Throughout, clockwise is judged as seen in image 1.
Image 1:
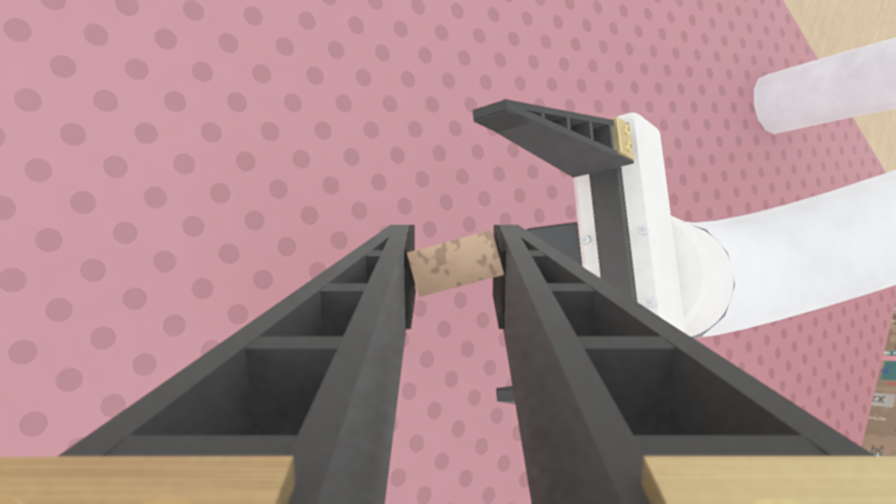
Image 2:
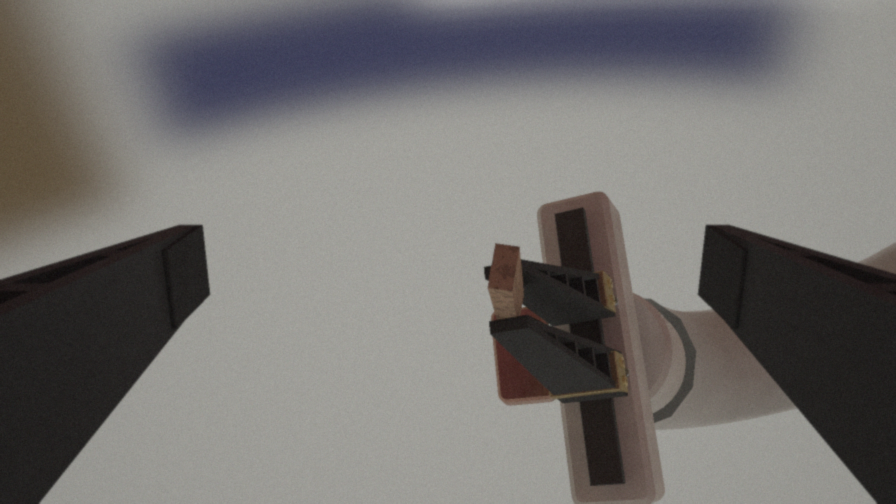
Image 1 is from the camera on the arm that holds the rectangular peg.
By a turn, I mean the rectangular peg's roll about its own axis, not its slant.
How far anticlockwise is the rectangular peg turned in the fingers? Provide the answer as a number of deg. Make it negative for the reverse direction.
+15
